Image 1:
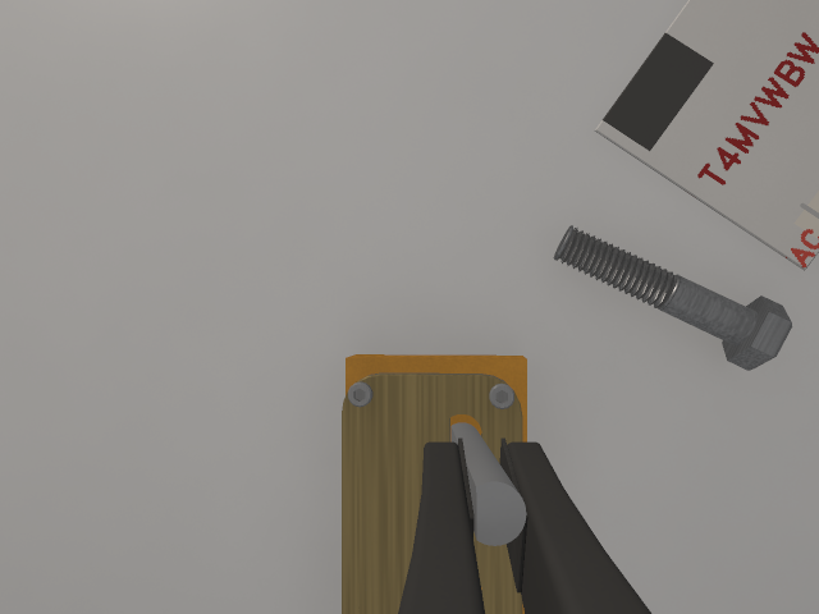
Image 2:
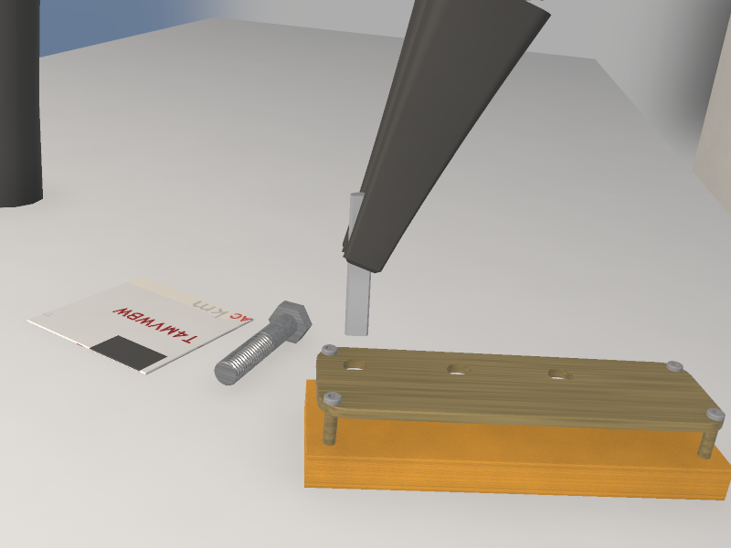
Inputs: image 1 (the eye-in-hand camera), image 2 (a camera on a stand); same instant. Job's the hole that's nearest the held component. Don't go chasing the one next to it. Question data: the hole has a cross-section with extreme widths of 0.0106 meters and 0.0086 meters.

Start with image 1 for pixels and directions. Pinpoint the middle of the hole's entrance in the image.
(462, 433)

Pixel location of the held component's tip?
(462, 441)

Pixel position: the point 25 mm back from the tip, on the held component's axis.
(472, 465)

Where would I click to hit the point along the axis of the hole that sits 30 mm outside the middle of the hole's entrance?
(459, 463)

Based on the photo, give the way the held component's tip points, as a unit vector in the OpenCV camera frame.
[0.00, 0.04, 1.00]

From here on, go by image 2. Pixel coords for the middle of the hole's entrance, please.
(356, 365)

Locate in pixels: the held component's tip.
(356, 333)

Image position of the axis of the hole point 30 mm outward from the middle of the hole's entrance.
(362, 297)

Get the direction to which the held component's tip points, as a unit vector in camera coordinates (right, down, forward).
[-0.05, 0.96, 0.28]

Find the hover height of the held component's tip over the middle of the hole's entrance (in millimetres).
14.3

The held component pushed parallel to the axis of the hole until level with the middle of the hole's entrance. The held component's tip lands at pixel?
(353, 365)

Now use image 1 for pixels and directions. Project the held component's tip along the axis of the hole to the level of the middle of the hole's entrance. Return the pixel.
(463, 429)

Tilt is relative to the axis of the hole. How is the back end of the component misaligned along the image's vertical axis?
Tilted up

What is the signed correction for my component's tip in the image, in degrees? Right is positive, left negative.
5.9°

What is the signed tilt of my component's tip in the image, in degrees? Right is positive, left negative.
-5.9°

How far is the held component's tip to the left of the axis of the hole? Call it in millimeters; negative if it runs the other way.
-0.3
